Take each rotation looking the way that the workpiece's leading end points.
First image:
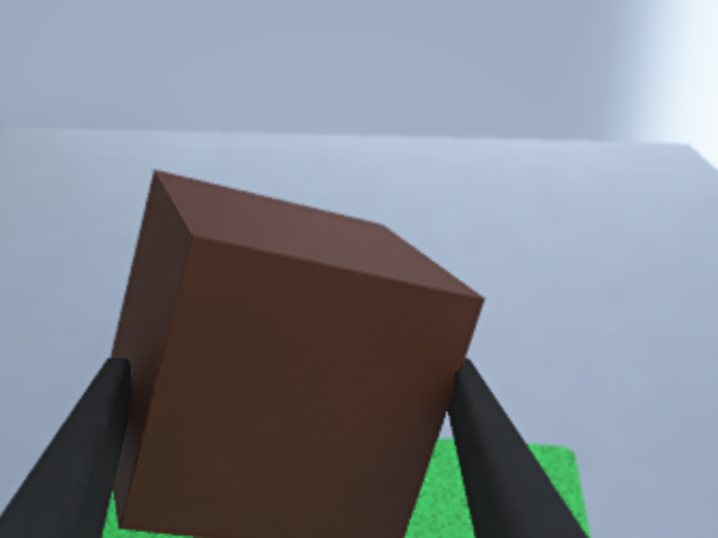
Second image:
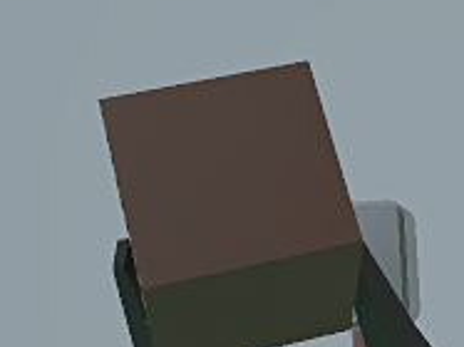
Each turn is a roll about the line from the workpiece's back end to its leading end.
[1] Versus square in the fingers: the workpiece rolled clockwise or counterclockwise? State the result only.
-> clockwise
